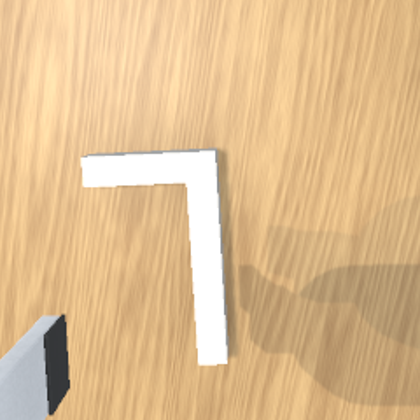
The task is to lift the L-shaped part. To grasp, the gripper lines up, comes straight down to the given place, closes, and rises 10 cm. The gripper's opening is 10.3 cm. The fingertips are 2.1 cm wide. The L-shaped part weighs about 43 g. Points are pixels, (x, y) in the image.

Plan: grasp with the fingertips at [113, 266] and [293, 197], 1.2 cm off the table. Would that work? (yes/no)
yes
